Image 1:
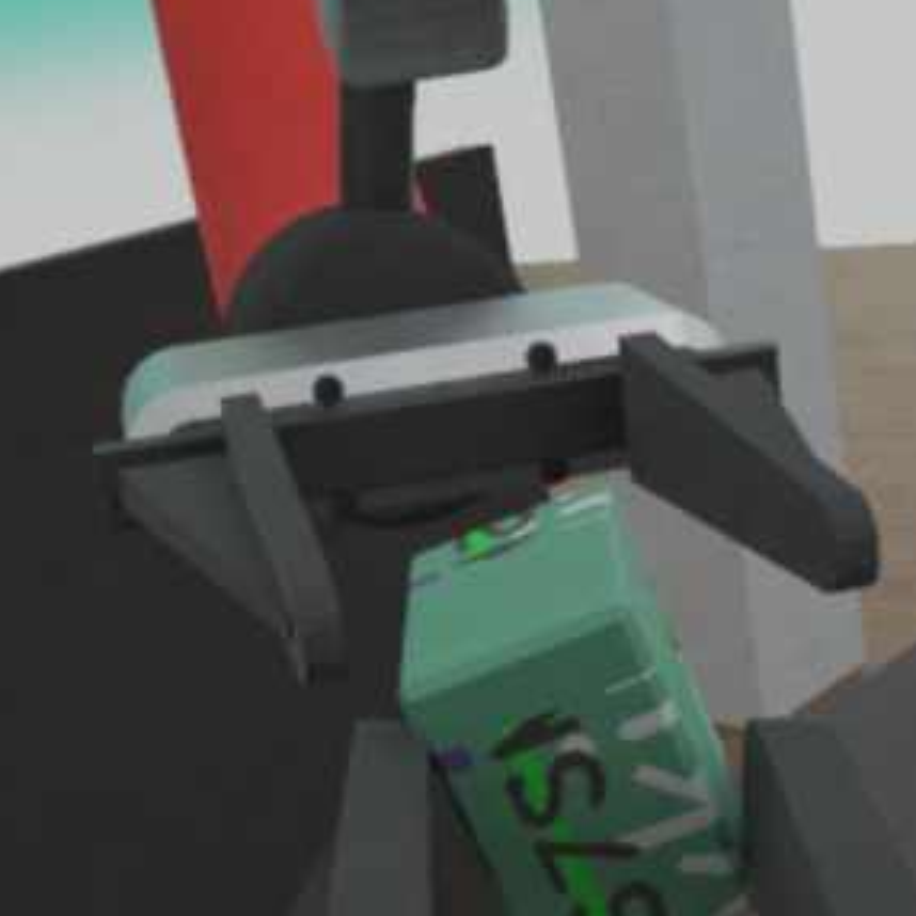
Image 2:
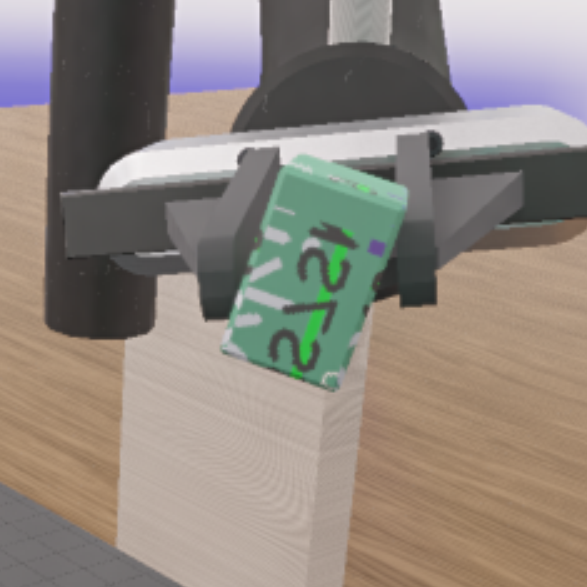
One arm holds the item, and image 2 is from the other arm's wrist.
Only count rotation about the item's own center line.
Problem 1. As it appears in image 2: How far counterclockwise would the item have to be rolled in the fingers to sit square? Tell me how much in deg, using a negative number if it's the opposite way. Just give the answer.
+23.0
